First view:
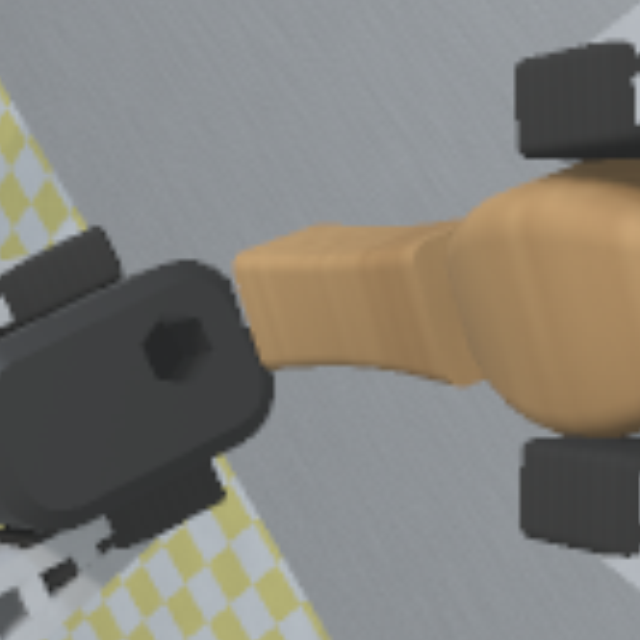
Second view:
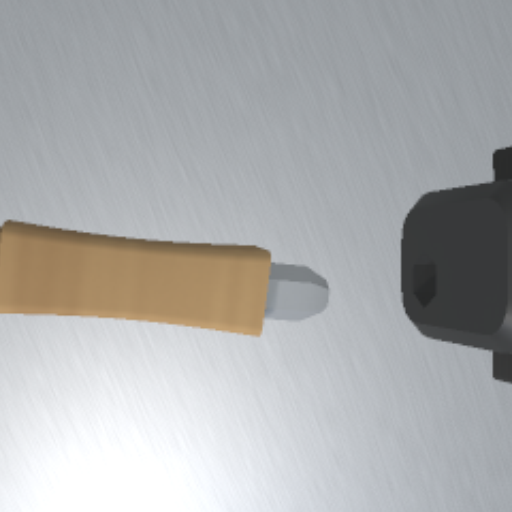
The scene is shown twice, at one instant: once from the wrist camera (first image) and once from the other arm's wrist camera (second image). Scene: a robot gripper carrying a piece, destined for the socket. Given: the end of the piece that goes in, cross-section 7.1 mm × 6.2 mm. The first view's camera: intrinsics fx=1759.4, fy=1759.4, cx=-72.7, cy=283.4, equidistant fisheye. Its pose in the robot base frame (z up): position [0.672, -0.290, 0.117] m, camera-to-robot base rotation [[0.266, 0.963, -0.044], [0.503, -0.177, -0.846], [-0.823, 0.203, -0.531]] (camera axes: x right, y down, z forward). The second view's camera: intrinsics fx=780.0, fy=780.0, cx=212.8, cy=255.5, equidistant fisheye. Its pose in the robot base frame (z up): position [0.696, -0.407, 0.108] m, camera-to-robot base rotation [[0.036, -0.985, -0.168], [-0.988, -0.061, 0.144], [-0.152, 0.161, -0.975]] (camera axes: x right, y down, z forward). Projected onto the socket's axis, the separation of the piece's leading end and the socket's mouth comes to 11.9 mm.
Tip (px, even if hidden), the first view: (256, 296)
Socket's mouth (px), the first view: (177, 348)
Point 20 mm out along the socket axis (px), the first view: (252, 334)
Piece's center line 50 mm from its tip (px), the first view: (566, 296)
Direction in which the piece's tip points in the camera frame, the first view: [-0.23, 0.01, 0.97]
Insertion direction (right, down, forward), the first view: [-0.18, 0.09, 0.98]
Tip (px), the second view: (323, 295)
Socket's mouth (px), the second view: (424, 279)
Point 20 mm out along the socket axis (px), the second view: (274, 281)
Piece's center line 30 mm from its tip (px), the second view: (88, 273)
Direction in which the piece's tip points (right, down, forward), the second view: [0.97, 0.10, 0.20]
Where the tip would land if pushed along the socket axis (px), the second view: (407, 294)
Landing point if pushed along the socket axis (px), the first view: (211, 306)
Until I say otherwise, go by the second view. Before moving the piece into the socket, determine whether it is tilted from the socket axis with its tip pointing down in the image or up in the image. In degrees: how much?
Down, 6 deg
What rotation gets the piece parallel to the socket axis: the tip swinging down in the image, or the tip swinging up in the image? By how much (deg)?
Up, 6 deg
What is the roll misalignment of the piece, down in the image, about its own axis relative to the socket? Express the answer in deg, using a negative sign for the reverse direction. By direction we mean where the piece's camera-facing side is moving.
6
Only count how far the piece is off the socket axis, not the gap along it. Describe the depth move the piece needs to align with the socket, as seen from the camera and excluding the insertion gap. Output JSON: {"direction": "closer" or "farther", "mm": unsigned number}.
{"direction": "closer", "mm": 5.0}
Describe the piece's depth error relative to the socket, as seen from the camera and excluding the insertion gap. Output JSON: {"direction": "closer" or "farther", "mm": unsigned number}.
{"direction": "farther", "mm": 5.0}
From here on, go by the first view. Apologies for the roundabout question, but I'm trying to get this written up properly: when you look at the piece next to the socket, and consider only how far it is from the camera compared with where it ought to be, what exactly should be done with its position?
Move it closer to the camera
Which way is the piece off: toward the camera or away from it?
Away from the camera, 4.3 mm.
